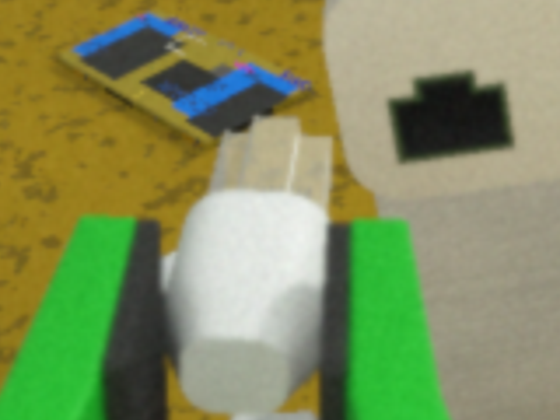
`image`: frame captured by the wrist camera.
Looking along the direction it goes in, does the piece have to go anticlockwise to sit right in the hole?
Yes
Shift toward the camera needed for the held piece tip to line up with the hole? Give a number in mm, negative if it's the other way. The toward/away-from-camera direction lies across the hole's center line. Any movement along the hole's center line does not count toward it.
-2.0
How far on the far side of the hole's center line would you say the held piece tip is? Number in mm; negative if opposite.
-2.0
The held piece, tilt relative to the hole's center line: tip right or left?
right
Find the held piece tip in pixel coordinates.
(277, 158)
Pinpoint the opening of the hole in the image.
(451, 123)
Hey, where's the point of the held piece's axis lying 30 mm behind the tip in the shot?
(239, 347)
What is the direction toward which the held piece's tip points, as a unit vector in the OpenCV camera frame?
[0.07, -0.41, 0.91]
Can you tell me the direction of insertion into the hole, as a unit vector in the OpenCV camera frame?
[0.00, -0.37, 0.93]
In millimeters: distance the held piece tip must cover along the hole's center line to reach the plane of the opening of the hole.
10.6 mm
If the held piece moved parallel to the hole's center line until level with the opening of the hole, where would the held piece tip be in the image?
(282, 109)
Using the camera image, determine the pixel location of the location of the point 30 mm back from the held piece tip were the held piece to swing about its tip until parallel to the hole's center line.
(259, 336)
